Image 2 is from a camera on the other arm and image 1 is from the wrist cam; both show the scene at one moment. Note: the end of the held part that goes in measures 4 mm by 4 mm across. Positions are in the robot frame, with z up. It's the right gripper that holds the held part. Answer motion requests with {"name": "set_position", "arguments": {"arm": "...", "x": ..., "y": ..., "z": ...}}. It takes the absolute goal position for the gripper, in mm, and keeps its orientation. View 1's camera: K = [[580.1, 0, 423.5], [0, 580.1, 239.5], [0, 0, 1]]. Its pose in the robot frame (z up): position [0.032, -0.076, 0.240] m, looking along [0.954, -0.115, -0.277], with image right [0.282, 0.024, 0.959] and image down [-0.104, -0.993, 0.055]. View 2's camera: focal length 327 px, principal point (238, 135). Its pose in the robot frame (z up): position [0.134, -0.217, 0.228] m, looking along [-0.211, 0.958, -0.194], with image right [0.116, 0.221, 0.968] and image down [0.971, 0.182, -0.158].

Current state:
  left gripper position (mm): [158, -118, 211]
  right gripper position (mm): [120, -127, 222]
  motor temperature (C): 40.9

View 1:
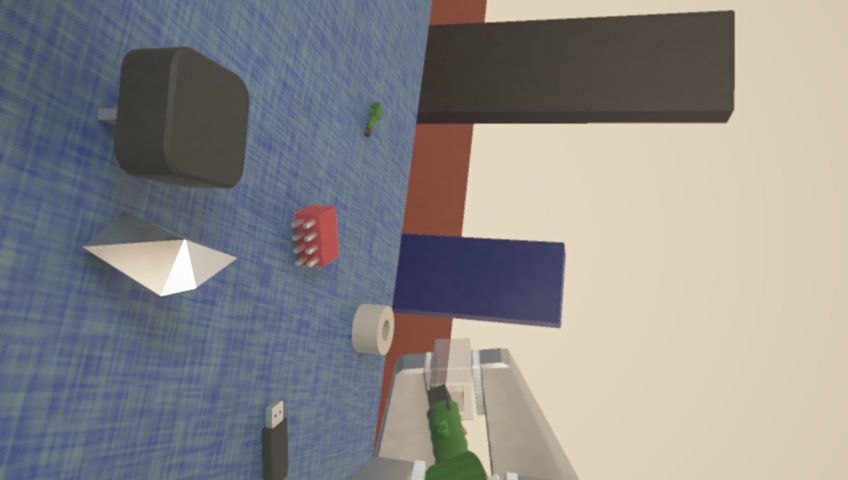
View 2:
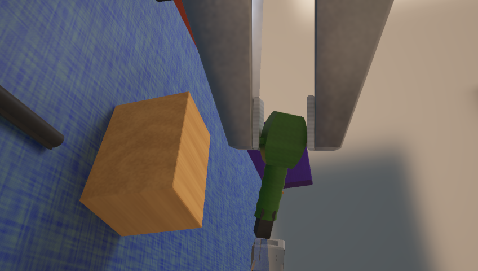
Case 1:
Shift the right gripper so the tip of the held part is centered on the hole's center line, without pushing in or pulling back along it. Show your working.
Now at [120, -127, 222]
Move by [1, -2, 3]
x: 120 + 1 = 121
y: -127 - 2 = -129
z: 222 + 3 = 225
So: {"name": "set_position", "arguments": {"arm": "right", "x": 121, "y": -129, "z": 225}}
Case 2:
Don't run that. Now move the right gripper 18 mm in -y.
{"name": "set_position", "arguments": {"arm": "right", "x": 120, "y": -145, "z": 222}}
